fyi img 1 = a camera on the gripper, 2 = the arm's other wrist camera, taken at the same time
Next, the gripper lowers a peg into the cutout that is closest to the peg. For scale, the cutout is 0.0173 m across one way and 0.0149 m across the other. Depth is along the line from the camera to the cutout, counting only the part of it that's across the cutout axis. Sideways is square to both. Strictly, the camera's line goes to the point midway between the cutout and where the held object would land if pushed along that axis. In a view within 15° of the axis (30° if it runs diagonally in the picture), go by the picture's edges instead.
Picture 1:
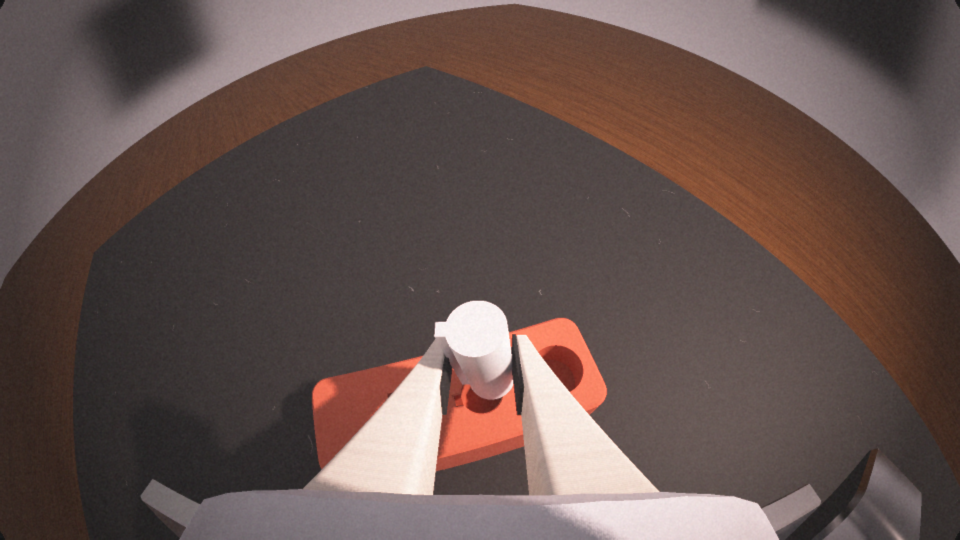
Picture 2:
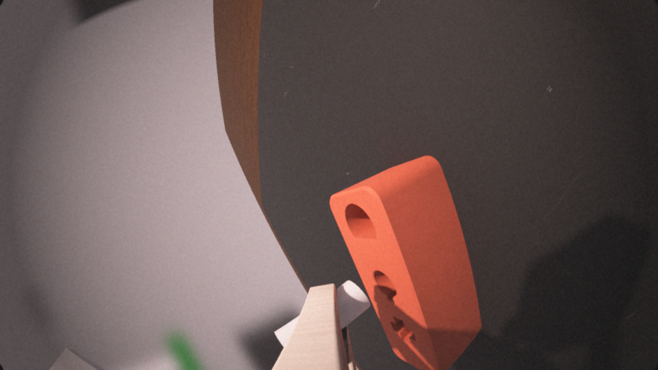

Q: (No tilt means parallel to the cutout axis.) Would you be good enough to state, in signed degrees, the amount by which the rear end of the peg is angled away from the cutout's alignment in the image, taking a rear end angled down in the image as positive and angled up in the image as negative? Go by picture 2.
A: +5°

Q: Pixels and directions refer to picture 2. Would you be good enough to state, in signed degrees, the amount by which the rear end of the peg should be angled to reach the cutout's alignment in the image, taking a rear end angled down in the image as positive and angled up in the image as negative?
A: -5°

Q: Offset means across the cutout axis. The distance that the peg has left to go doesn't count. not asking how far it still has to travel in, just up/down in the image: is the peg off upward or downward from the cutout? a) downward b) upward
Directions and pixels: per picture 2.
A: b
